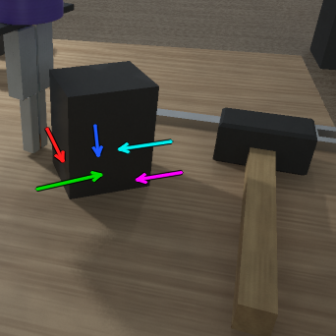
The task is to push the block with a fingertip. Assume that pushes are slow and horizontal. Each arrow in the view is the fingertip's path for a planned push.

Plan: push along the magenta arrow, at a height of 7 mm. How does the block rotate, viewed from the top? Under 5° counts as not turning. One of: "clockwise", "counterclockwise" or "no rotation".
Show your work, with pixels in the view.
The push goes from (181, 172) to (137, 179).
In the view, it goes mostly left.
The center of mass is at (100, 128). Projected to the push's height, it's at (99, 167).
The push's line passes below the center of mass.
Pushing left, below the center of mass, turns it clockwise.
Answer: clockwise
